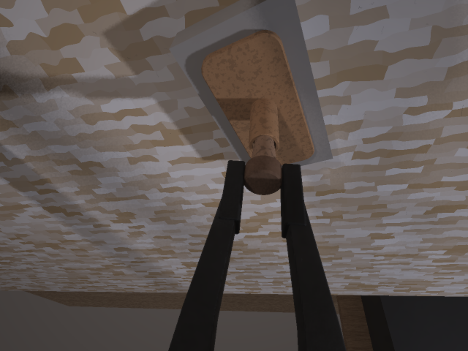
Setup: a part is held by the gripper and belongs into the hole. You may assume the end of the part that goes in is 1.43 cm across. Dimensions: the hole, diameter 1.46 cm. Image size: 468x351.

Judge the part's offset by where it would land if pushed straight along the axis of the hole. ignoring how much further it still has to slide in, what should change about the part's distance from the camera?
make it farther

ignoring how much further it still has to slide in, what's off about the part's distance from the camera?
it's too close

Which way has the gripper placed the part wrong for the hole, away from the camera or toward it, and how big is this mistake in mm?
Toward the camera, 3.1 mm.

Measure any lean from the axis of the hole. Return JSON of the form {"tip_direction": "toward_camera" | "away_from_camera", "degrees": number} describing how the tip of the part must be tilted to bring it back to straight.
{"tip_direction": "toward_camera", "degrees": 3}

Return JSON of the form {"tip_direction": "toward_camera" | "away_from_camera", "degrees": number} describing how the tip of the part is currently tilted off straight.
{"tip_direction": "away_from_camera", "degrees": 3}
